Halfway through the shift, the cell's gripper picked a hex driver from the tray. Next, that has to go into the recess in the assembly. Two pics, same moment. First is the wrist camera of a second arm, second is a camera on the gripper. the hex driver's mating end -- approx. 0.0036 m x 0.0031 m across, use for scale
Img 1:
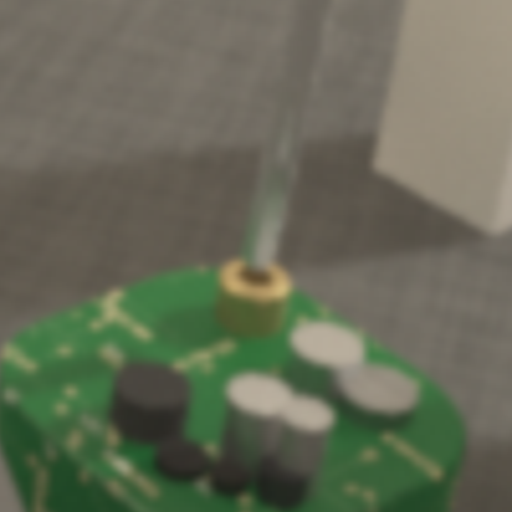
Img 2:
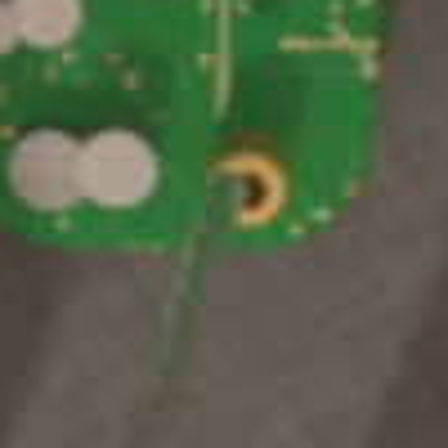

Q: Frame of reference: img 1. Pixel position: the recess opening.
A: (255, 276)
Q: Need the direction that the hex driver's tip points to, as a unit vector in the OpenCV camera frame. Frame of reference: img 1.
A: [-0.09, 0.83, 0.56]
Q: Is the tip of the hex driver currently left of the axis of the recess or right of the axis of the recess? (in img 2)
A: Left
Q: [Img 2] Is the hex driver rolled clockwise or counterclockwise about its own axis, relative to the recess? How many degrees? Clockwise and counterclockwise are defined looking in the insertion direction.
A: Can't tell exactly from this view: probably between 20° clockwise and 9° counterclockwise. A closer look or another angle would help.
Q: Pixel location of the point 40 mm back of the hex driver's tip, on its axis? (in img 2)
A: (162, 397)
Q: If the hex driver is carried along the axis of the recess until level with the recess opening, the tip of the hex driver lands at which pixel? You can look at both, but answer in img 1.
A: (251, 290)
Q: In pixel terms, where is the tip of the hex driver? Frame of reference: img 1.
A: (256, 261)
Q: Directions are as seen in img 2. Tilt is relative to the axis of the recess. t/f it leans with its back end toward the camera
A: true
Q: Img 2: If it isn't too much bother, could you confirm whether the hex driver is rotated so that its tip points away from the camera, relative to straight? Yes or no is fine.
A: Yes
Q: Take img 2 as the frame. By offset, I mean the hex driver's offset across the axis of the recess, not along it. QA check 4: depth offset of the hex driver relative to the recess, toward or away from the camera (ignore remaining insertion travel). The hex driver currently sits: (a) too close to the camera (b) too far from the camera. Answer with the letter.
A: a
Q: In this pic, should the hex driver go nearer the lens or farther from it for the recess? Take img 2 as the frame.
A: Farther
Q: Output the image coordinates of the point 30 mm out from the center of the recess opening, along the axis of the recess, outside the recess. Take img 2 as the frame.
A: (240, 364)
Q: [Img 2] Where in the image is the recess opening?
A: (246, 192)
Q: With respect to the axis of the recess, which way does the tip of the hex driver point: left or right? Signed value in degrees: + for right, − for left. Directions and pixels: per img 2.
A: 6
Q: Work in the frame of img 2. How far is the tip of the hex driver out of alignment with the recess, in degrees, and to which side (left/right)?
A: 6 degrees, right
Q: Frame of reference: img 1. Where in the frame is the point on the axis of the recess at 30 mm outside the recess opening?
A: (299, 18)
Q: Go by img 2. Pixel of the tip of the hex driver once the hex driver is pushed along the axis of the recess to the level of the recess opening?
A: (229, 168)
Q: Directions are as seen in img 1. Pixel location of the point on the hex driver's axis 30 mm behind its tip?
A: (311, 17)
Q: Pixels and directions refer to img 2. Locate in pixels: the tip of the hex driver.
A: (228, 186)
